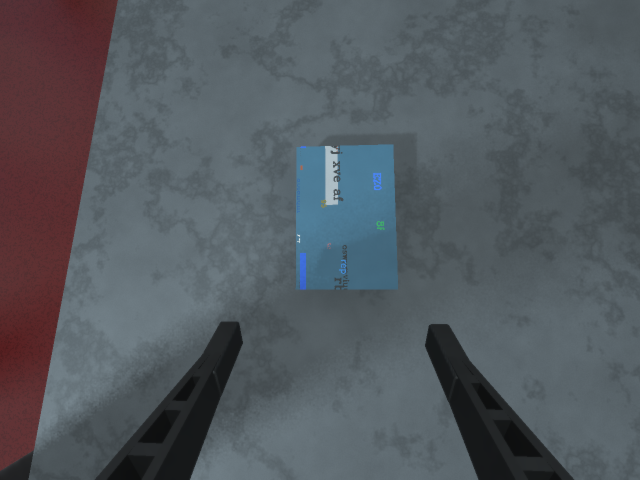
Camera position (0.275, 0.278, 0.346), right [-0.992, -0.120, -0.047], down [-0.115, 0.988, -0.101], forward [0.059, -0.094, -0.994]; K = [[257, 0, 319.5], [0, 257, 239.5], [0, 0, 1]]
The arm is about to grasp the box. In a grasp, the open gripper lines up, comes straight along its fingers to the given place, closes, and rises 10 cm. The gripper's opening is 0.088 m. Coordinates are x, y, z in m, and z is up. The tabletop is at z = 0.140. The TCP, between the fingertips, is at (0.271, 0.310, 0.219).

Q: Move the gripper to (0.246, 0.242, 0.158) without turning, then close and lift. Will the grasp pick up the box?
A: No

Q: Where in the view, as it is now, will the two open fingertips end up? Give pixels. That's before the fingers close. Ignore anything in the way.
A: (316, 222) and (437, 221)

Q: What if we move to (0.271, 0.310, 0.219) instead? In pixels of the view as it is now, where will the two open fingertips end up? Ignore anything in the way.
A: (239, 332) and (424, 335)

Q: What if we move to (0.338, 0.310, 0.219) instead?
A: (111, 314) and (285, 316)

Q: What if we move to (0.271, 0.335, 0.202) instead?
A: (245, 371) and (410, 375)

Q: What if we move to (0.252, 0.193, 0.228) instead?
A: (307, 99) and (492, 93)

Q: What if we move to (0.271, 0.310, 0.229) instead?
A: (234, 338) and (434, 341)

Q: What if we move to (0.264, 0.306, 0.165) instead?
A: (279, 308) and (408, 309)

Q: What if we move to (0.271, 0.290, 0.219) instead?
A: (247, 290) and (429, 292)

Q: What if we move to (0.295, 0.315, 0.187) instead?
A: (220, 322) and (365, 324)
